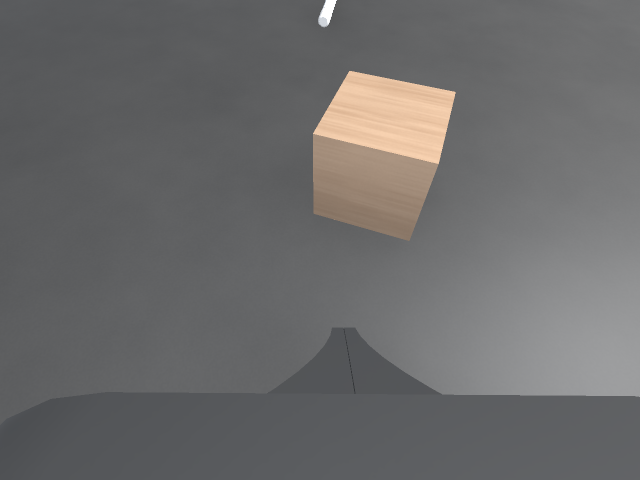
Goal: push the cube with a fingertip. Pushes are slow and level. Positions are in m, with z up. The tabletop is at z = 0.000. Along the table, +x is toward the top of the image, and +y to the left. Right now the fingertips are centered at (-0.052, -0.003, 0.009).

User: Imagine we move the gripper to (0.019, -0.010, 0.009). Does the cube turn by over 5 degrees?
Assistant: Yes

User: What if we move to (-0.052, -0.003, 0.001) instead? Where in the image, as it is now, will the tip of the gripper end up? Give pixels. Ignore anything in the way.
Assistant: (341, 348)

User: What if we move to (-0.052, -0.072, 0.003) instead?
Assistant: (556, 347)
